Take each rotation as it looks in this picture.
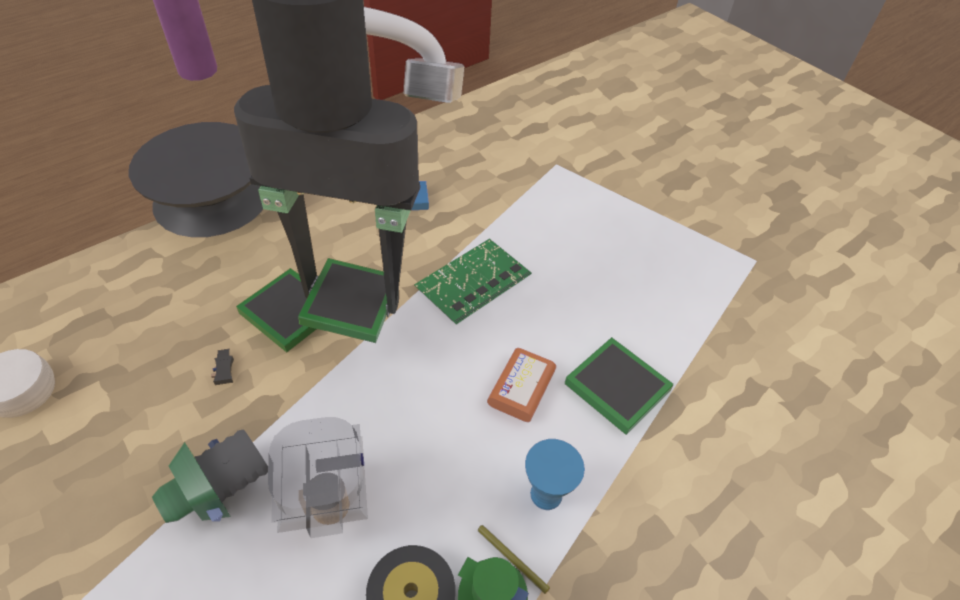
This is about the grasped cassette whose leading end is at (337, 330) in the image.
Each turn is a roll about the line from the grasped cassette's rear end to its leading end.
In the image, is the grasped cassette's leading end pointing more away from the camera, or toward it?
Toward
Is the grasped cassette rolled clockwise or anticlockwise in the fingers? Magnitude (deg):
Clockwise, 6°
